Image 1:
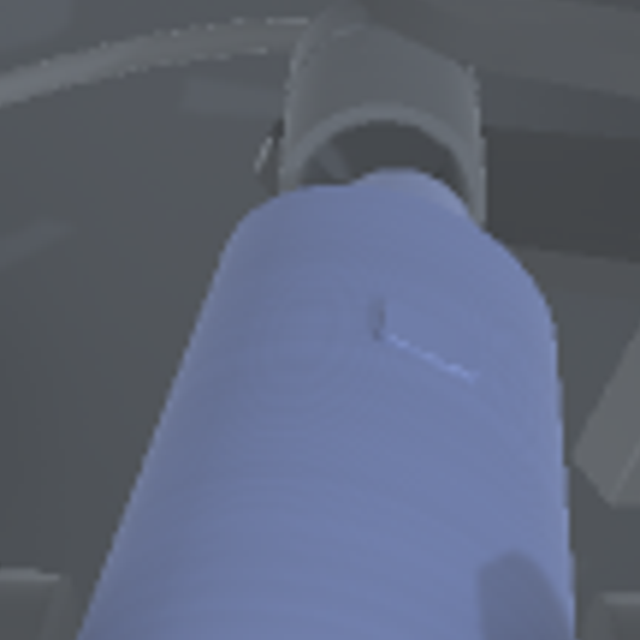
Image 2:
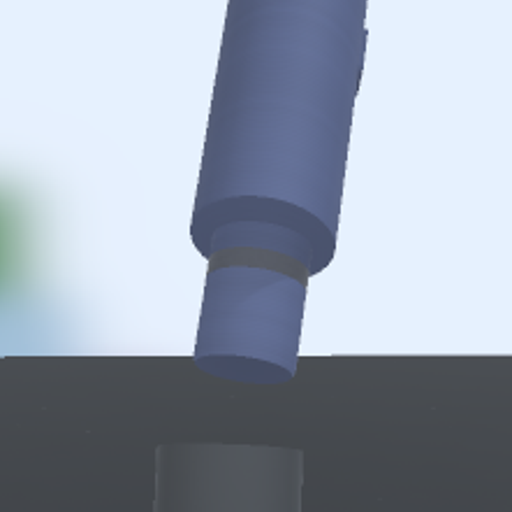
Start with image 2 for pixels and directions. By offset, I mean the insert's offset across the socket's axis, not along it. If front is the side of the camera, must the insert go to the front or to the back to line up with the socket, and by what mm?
To the back, 0.8 mm.

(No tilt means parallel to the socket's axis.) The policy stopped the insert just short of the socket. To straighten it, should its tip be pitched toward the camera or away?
Its tip should be pitched away from the camera.

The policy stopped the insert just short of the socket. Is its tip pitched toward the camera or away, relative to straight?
Its tip is pitched toward the camera.

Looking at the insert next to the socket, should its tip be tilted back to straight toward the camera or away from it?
Its tip should be tilted back away from the camera.

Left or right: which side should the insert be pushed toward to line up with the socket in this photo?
left

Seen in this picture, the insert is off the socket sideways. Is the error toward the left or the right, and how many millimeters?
Toward the right, 1.3 mm

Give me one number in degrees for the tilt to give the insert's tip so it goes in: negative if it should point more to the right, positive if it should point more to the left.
-6.3°

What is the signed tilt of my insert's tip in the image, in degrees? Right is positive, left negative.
-6.3°

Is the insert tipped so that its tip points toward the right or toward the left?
Its tip points toward the left.
